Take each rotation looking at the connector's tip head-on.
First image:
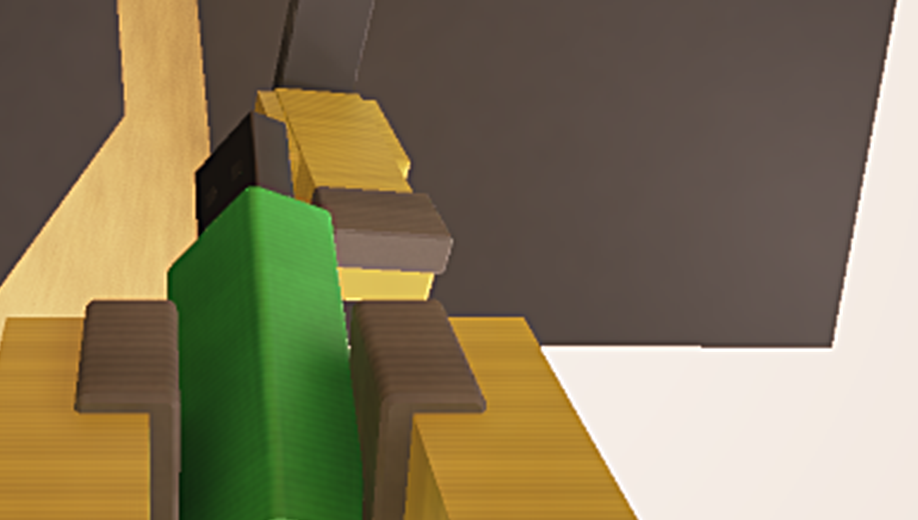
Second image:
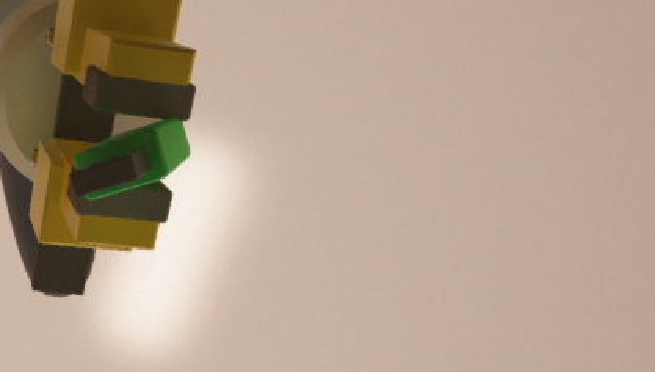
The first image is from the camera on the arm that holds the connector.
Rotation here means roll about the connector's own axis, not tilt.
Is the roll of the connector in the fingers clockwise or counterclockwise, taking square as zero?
counterclockwise
